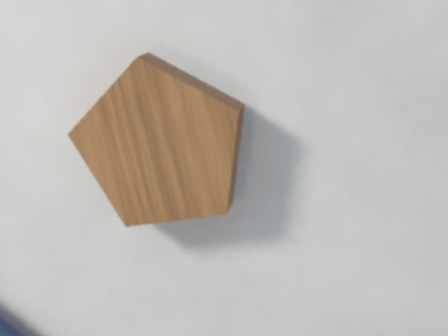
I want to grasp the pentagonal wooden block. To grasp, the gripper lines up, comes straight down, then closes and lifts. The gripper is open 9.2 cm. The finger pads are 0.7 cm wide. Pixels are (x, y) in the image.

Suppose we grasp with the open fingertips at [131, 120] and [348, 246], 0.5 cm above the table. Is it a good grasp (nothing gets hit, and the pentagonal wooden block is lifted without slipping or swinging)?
No
